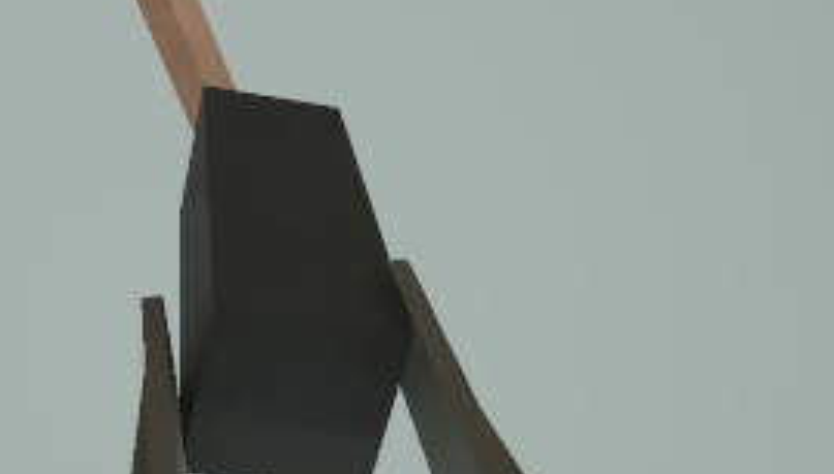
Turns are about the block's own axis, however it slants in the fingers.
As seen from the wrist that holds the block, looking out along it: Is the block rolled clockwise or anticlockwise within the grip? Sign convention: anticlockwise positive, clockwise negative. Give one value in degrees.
-18
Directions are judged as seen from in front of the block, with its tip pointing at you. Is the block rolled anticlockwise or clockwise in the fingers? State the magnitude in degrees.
Anticlockwise, 18°
